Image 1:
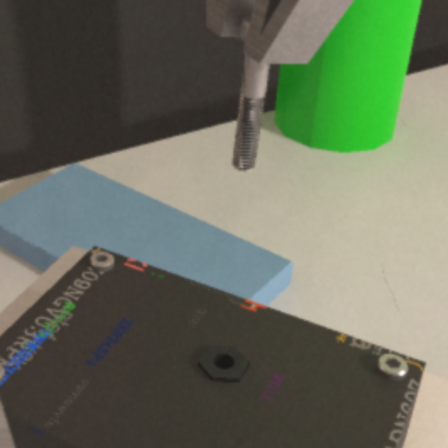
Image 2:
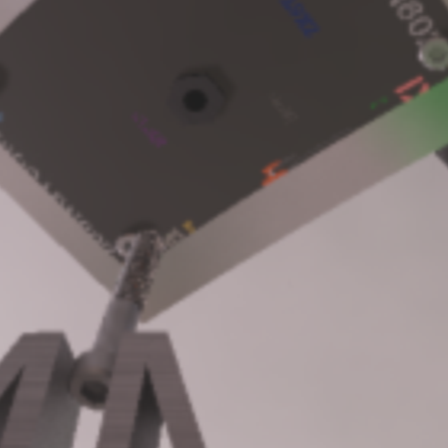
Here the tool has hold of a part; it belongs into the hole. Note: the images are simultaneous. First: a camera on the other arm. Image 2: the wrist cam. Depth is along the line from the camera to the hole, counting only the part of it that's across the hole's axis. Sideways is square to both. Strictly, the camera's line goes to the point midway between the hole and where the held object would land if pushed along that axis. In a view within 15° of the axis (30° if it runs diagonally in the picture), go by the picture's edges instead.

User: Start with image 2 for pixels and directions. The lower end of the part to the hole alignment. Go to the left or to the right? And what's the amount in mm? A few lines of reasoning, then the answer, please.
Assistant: Leading end at (149, 243), hole at (195, 100)
Gap along the axis ≈ 44.9 mm
Pushed straight in, it lands at (195, 103)
Its miss has a component of 1.5 px to the right
Scale that way ≈ 5.77 px/mm
Offset = 1.5 / 5.77 = 0.3 mm
So: Left, 0.3 mm
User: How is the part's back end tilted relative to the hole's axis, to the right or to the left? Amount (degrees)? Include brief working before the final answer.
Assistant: Leading end at (149, 243)
20 mm back along its center line: (110, 350)
If it were straight, that would be at (117, 348)
The difference has a component of 6.9 px to the left
At about 9.57 px/mm, that's 6.9 / 9.57 = 0.7 mm
Its back end leans asin(0.7 / 20) = 2° that way, so its leading end points to the right
So: Left, 2°
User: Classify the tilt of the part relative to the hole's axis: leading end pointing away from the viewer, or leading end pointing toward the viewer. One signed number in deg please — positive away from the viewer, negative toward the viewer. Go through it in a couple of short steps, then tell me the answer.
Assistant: If it were straight, the part would be seen about 34° from end-on
It's seen about 36° from end-on
Its back end leans 36 - 34 = 2° away from the viewer, so its leading end points toward the viewer
So: -2
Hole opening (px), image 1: (223, 361)
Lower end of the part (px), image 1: (243, 165)
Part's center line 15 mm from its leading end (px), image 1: (253, 85)
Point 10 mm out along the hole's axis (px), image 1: (227, 323)
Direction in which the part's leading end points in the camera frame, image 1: [-0.02, 0.84, 0.55]
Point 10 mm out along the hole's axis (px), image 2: (186, 123)
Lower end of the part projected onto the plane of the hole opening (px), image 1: (226, 360)
